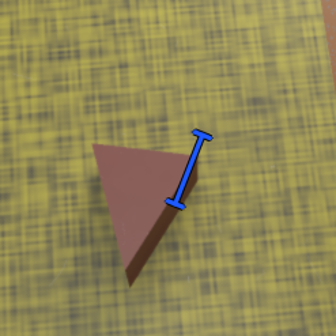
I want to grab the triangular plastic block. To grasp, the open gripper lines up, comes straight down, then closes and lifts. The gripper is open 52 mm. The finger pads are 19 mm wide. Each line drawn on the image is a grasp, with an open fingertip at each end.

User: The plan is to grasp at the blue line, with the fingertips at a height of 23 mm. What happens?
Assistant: A finger hits the triangular plastic block on the way in.
